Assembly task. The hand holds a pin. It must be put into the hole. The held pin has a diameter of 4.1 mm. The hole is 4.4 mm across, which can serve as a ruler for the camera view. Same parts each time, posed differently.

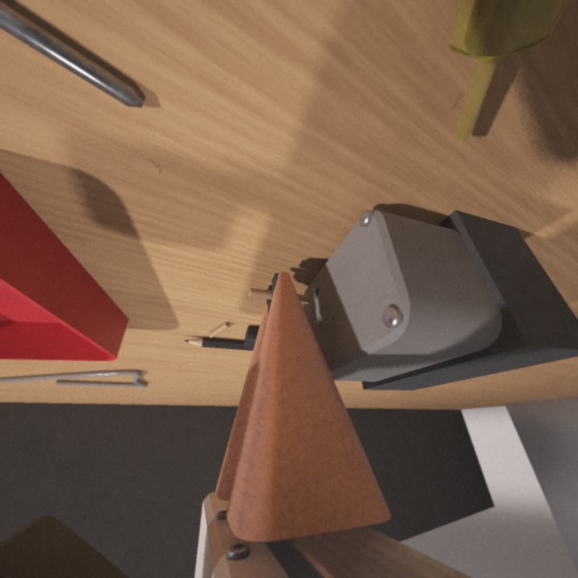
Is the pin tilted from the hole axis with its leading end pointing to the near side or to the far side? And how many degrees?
0°

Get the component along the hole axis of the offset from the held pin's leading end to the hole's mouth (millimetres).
5 mm

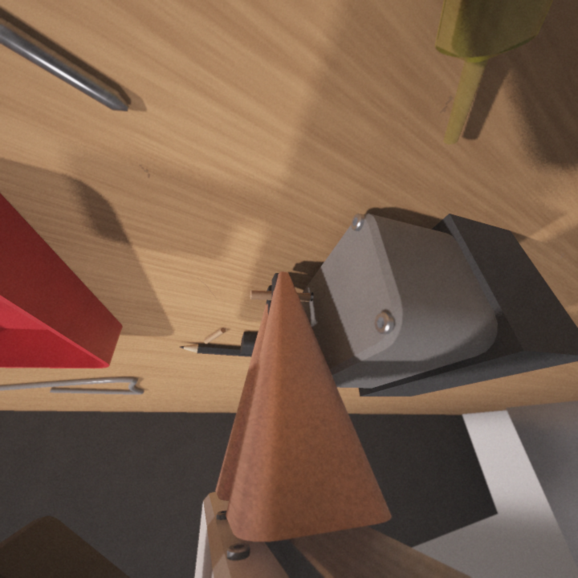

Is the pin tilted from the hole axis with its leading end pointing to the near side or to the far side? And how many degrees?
0°

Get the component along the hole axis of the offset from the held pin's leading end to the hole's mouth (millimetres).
2 mm

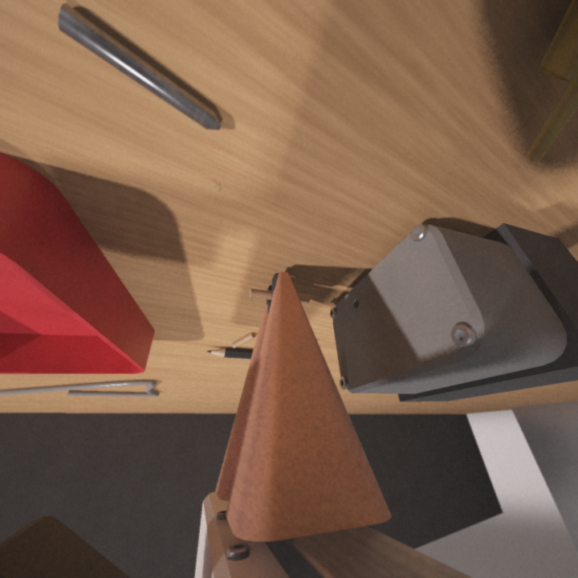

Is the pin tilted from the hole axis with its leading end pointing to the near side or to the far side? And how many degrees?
0°

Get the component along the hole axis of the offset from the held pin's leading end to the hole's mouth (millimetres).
23 mm

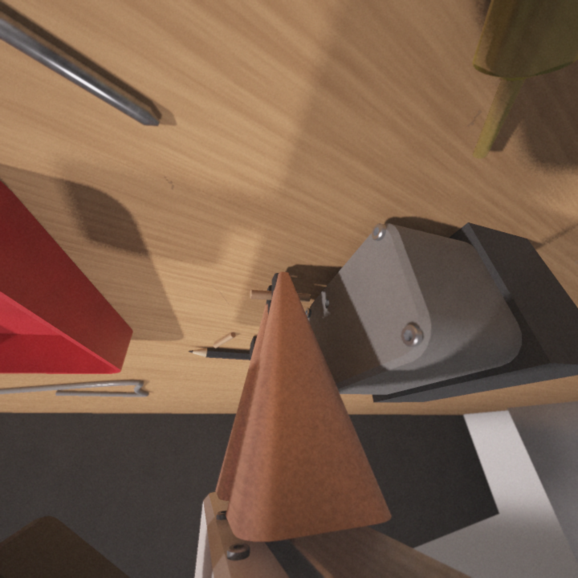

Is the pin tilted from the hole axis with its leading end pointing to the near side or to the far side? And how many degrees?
Far side, 1°

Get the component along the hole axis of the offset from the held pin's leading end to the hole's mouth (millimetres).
9 mm

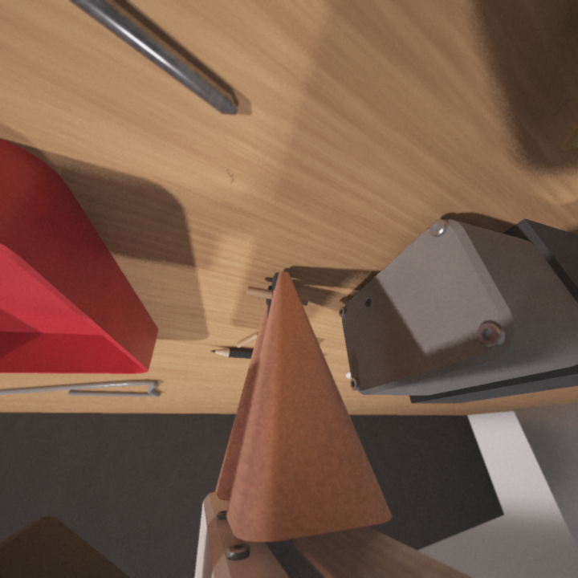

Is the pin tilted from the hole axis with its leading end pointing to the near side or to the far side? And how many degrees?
Near side, 12°

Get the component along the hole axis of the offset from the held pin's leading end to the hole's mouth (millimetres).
28 mm

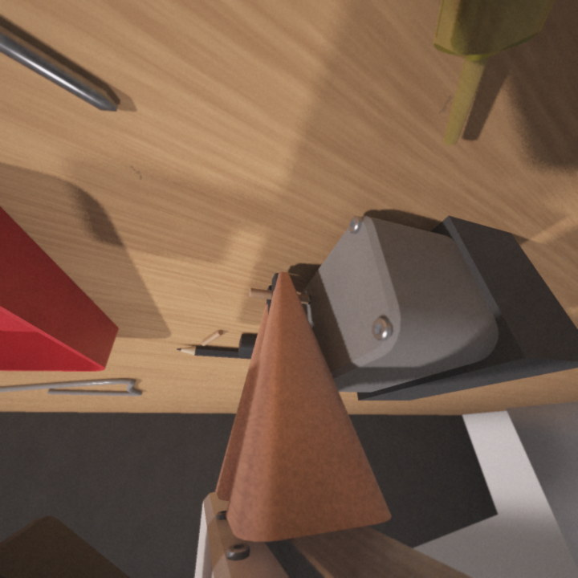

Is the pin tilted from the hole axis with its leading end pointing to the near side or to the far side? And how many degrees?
0°

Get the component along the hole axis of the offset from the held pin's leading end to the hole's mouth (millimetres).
0 mm

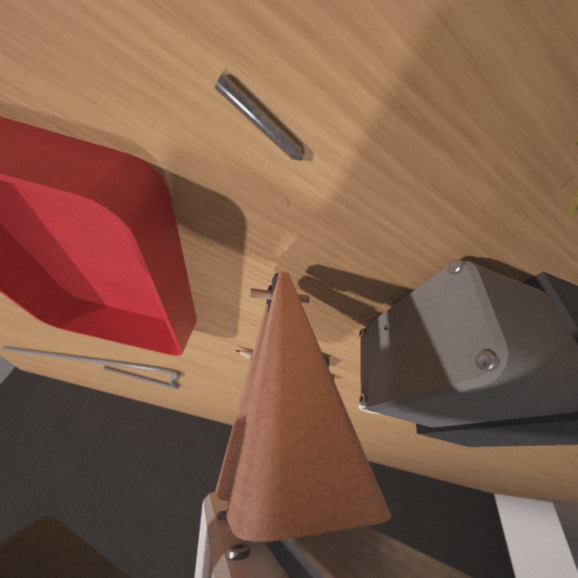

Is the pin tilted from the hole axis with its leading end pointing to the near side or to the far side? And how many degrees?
Far side, 8°

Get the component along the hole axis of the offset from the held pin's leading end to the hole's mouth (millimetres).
45 mm

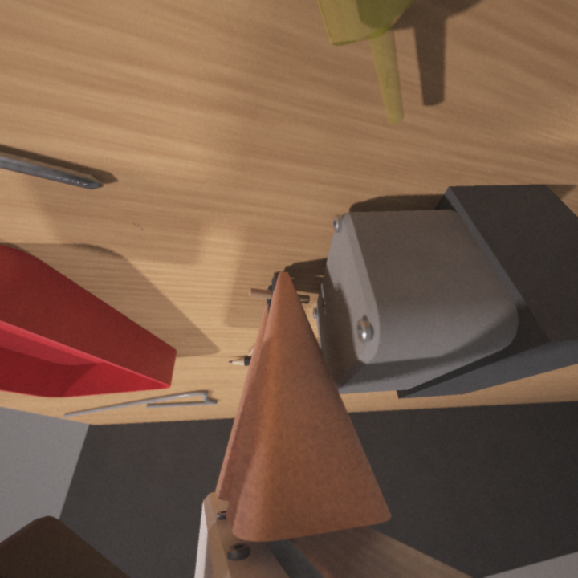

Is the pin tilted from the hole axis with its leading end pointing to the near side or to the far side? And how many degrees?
Far side, 14°

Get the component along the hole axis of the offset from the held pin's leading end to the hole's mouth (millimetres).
7 mm
